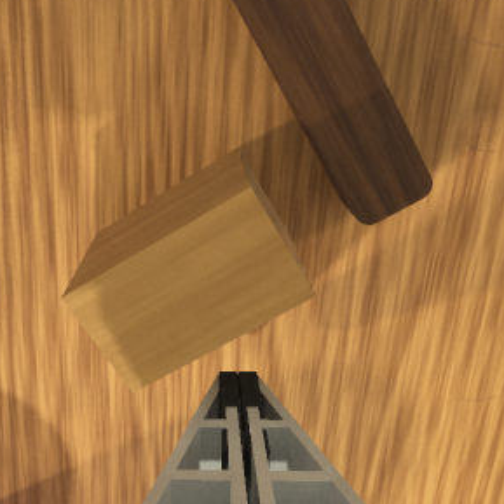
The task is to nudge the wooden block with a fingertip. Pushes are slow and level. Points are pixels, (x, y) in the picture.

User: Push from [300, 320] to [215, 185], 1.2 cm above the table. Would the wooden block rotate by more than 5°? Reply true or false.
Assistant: true
